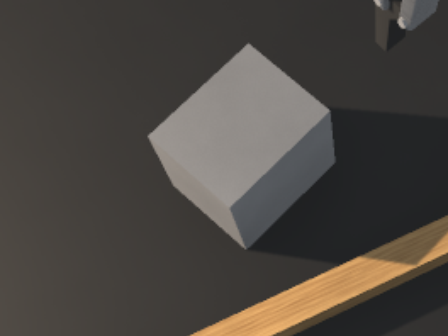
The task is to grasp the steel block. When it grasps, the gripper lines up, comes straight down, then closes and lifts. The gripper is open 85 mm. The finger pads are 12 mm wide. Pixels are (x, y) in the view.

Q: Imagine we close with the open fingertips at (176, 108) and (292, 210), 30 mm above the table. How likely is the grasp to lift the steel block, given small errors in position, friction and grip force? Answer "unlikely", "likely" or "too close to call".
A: too close to call
